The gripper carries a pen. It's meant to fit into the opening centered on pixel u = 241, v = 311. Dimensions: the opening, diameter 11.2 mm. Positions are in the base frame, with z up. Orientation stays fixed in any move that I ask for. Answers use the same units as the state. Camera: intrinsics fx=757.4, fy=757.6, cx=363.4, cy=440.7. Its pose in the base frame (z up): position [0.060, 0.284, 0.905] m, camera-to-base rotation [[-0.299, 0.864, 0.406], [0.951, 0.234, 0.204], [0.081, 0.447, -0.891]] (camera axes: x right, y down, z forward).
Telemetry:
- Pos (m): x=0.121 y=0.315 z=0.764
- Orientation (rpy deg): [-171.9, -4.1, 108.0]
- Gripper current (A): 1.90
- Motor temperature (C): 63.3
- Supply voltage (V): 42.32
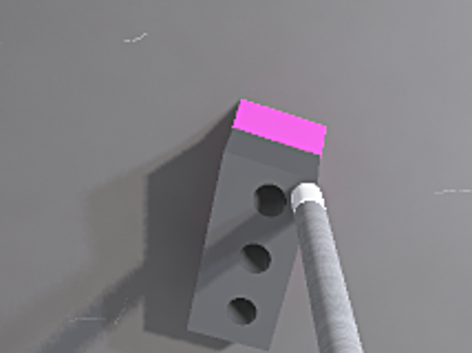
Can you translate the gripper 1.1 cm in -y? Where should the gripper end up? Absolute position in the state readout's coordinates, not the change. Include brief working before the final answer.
Now at x=0.121 y=0.315 z=0.764
Move by x=0.000 y=-0.011 z=0.000
x: 0.121 + 0.000 = 0.121
y: 0.315 - 0.011 = 0.304
z: 0.764 + 0.000 = 0.764
Answer: x=0.121 y=0.304 z=0.764
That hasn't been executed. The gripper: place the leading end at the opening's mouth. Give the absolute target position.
x=0.168 y=0.304 z=0.753
